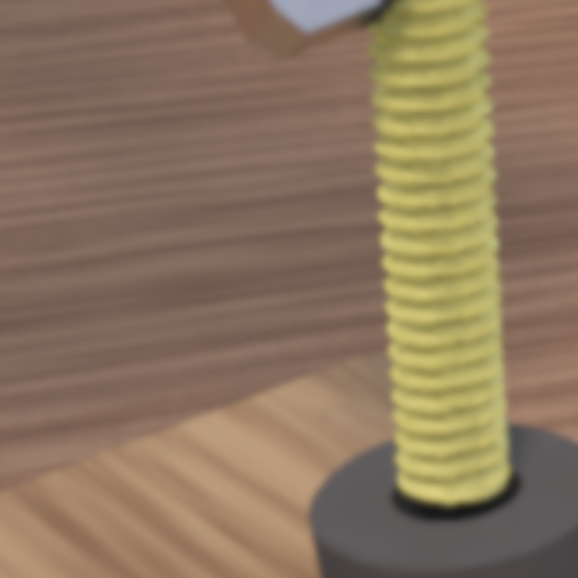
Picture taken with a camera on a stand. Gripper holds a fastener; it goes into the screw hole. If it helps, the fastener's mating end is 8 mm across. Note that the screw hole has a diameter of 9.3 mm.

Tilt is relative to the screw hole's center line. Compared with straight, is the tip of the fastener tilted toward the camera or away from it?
The tip is tilted 2° toward the camera.
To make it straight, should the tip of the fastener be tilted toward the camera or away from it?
The tip should be tilted 2° away from the camera.
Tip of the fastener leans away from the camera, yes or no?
No
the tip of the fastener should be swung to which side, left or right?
right
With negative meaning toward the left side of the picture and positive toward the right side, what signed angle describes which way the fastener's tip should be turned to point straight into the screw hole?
+5°
